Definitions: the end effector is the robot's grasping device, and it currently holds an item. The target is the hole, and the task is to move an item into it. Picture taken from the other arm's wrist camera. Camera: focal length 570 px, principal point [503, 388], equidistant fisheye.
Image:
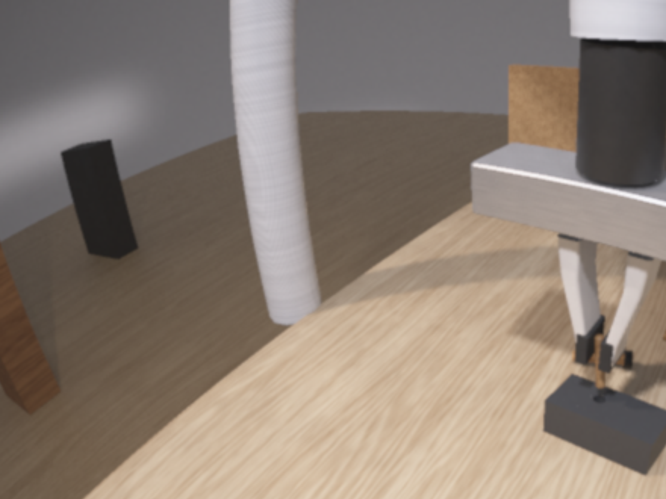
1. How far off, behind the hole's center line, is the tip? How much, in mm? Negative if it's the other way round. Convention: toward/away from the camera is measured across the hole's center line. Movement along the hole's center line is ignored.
-1
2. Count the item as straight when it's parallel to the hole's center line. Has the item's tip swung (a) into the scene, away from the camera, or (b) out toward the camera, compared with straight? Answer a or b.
b
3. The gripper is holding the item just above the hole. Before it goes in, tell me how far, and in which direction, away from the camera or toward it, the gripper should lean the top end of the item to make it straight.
6 degrees, toward the camera
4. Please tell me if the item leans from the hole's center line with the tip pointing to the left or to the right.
right
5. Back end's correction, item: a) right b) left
a
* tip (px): [600, 386]
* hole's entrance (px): [599, 398]
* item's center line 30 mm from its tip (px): [599, 340]
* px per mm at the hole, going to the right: 1.7
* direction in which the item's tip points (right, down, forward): [0.09, 0.86, 0.50]
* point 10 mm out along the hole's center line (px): [601, 385]
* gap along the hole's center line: 10 mm
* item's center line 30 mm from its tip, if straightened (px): [605, 343]
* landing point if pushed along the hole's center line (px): [598, 399]
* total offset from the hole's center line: 1 mm
